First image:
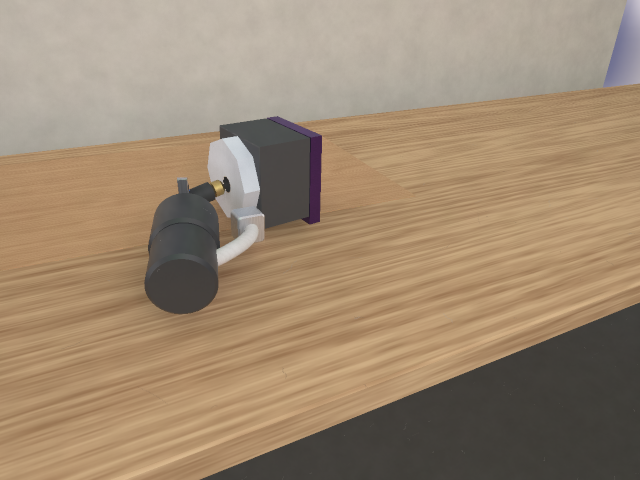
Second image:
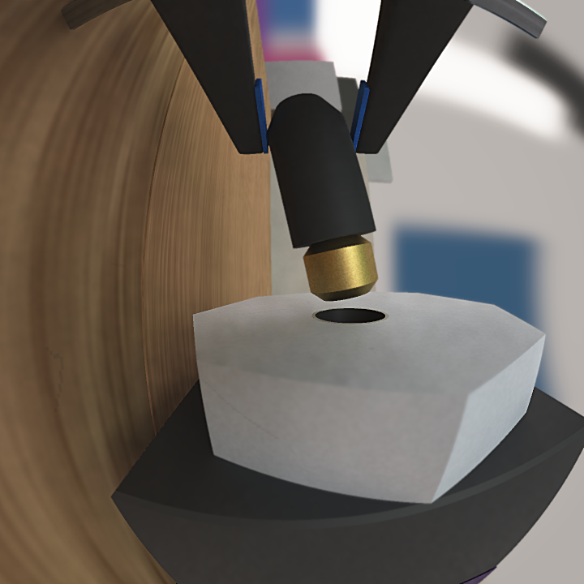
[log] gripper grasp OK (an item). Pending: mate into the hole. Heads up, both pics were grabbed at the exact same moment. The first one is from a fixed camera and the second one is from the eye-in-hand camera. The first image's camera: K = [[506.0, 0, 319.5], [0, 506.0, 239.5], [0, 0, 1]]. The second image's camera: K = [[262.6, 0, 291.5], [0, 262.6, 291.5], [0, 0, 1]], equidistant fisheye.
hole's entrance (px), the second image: (350, 314)
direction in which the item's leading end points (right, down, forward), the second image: [0.22, 0.97, 0.11]
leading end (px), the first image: (222, 186)
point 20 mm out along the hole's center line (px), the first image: (209, 188)
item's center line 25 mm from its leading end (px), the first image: (201, 194)
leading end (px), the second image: (346, 294)
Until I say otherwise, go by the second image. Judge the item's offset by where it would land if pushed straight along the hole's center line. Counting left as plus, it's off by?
1.0 mm
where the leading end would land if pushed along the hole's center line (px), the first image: (226, 185)
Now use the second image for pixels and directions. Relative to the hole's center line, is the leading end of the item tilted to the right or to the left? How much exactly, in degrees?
right, 11°
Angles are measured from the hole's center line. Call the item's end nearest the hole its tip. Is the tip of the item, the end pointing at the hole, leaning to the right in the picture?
Yes
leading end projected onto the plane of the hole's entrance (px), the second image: (346, 314)
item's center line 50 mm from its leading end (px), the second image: (301, 113)
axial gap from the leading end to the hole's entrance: 0.0050 m
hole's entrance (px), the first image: (226, 184)
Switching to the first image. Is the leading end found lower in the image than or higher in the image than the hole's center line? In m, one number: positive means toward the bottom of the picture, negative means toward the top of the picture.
+0.0006
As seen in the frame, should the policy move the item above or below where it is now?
Above
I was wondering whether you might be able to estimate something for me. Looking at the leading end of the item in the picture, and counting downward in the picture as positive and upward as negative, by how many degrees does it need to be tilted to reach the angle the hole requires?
+10°
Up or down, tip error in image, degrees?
Up 10°
